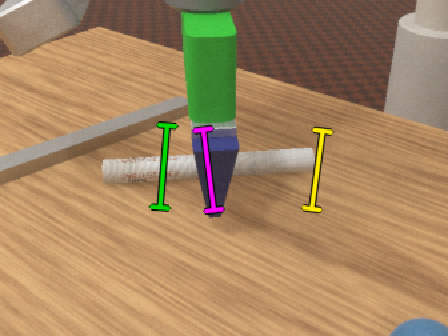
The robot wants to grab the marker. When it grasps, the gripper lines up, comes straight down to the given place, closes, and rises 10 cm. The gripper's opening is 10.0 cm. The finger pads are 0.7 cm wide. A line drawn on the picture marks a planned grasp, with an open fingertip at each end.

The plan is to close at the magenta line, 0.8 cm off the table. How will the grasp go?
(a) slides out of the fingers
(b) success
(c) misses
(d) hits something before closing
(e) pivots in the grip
b
